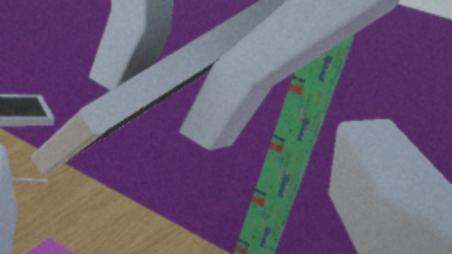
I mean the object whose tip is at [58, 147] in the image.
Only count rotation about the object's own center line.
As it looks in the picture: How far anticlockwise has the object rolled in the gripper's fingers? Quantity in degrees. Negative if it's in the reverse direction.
-30
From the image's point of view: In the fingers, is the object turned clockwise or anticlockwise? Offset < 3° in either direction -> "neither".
Clockwise
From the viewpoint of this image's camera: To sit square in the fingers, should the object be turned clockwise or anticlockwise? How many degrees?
Anticlockwise, 30°
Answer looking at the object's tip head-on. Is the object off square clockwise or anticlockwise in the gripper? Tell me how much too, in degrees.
Clockwise, 30°
